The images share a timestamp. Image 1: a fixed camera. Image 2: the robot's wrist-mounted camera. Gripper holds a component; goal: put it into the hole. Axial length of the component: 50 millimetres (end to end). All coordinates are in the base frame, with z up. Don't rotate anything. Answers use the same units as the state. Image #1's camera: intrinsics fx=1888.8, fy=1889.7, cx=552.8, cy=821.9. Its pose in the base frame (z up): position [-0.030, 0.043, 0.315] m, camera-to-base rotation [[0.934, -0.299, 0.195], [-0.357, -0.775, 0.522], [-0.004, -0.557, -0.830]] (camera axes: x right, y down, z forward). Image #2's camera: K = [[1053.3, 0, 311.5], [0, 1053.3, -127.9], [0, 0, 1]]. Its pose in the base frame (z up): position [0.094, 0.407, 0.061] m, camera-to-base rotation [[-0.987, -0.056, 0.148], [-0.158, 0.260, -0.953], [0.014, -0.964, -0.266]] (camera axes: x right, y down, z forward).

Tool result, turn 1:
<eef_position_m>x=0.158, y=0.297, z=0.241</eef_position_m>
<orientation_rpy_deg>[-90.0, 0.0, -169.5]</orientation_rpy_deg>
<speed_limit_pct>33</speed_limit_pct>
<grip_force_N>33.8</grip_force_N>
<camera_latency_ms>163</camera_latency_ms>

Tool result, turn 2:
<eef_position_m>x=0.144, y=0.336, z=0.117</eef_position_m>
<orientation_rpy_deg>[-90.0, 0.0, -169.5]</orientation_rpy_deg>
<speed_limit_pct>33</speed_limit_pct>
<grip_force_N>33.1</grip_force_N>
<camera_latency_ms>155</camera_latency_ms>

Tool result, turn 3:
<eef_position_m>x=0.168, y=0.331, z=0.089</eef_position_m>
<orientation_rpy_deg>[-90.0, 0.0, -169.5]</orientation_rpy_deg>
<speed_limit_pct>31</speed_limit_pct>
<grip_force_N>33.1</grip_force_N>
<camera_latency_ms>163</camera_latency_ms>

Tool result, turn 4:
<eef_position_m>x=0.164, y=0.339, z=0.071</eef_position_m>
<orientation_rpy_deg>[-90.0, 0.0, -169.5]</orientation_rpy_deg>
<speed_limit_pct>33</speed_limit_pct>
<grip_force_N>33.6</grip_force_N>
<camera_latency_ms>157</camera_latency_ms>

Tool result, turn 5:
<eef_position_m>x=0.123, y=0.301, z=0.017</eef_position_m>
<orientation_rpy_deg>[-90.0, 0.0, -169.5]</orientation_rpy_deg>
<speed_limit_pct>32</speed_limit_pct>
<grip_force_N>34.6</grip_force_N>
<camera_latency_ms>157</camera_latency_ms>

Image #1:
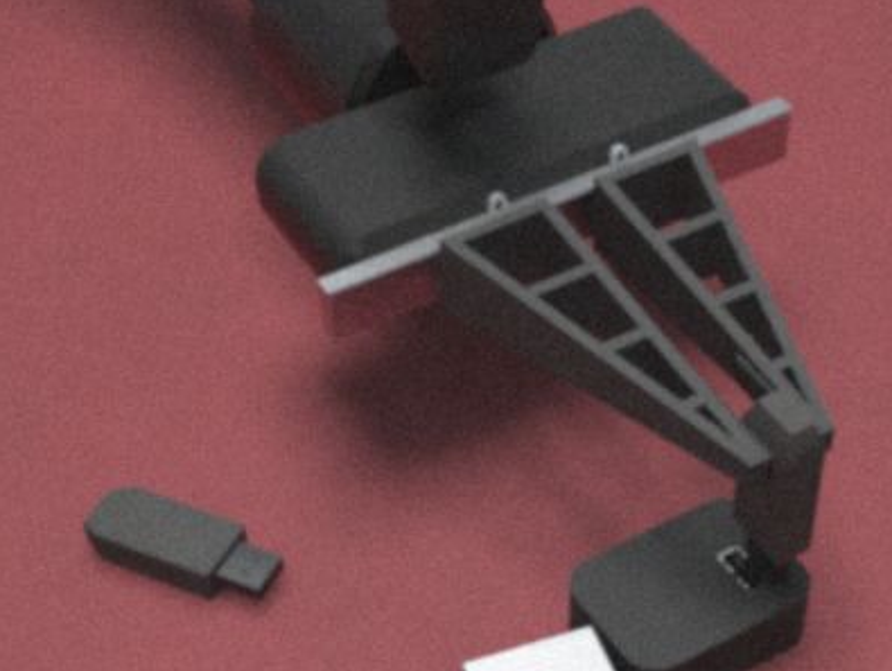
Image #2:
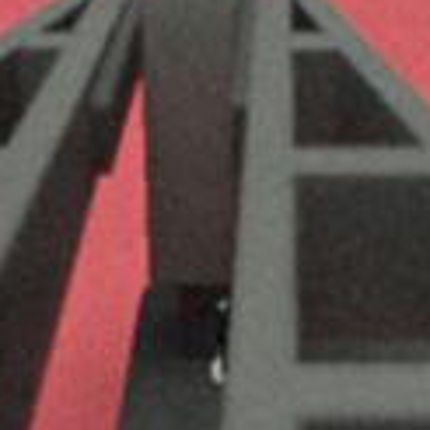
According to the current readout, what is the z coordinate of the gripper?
0.017
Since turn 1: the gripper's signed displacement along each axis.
x=-0.035, y=0.004, z=-0.224
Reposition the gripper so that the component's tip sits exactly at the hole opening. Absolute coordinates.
x=0.118, y=0.302, z=0.017
